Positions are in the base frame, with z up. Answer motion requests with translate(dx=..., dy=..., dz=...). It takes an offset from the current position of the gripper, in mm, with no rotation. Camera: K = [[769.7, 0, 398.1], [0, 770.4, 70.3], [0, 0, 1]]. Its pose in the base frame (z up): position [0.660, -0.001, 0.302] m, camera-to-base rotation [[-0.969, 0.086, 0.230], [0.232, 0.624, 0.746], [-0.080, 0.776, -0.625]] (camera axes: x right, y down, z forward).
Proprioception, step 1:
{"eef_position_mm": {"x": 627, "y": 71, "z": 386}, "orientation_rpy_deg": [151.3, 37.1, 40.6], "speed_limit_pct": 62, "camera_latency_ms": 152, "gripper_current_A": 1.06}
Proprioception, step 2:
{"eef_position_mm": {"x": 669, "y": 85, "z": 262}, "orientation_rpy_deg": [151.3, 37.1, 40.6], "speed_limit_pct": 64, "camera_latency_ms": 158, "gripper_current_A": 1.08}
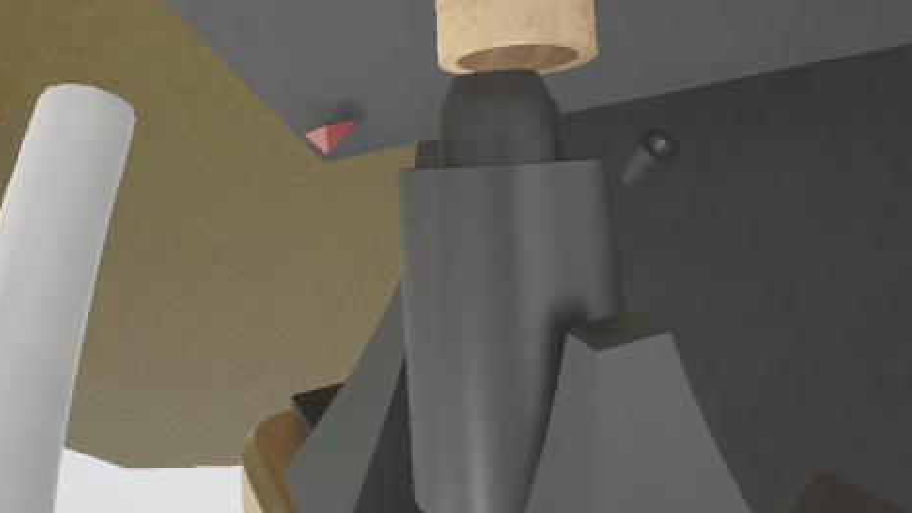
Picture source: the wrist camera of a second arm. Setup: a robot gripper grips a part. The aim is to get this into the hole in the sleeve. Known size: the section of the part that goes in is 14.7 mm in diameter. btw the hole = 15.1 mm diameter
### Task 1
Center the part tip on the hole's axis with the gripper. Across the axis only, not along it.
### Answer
translate(dx=-3, dy=0, dz=0)
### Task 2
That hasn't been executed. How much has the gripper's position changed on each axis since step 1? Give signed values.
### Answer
{"x": 42, "y": 14, "z": -124}
